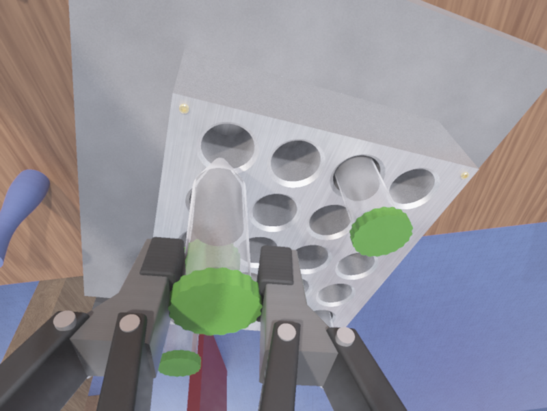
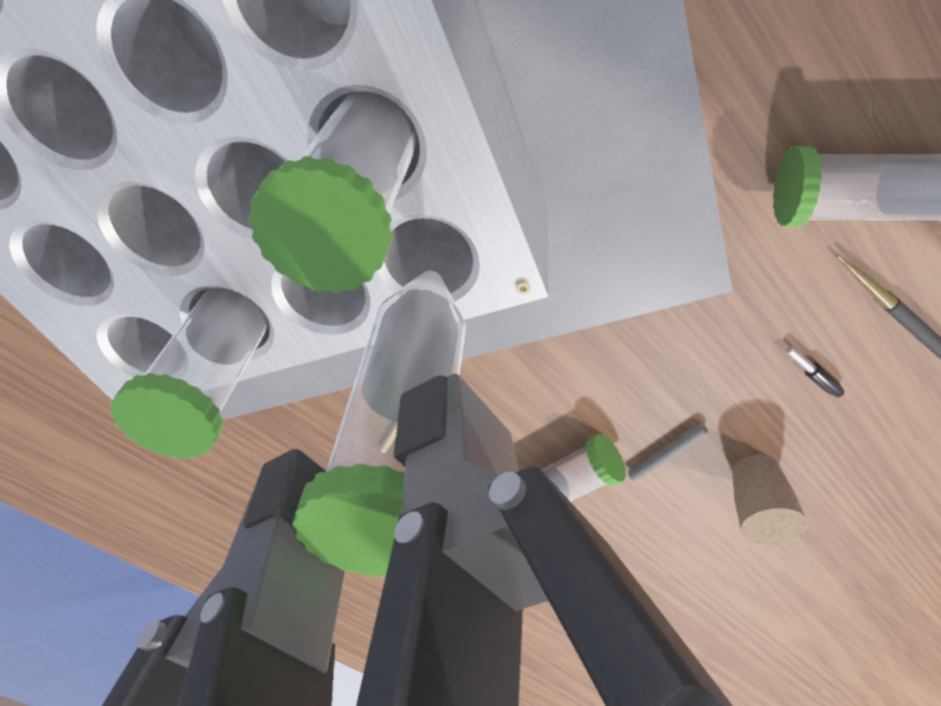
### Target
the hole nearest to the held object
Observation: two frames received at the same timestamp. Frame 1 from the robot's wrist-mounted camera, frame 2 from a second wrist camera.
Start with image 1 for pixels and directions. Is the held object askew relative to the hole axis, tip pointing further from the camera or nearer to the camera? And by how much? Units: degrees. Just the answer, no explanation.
1 degree further

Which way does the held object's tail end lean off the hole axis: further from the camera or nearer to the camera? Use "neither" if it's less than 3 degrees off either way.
neither
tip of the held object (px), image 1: [220, 162]
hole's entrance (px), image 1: [228, 149]
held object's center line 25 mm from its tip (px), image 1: [219, 198]
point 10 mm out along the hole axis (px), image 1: [227, 162]
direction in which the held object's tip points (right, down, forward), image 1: [-0.10, -0.66, 0.74]
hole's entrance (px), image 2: [426, 262]
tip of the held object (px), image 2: [431, 279]
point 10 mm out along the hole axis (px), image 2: [421, 283]
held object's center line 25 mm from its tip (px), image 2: [417, 341]
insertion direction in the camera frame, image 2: [0.09, -0.65, 0.75]
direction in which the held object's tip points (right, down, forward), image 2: [0.08, -0.67, 0.74]
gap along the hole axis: 10.8 mm
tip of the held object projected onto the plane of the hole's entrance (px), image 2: [436, 257]
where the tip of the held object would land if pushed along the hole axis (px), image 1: [220, 149]
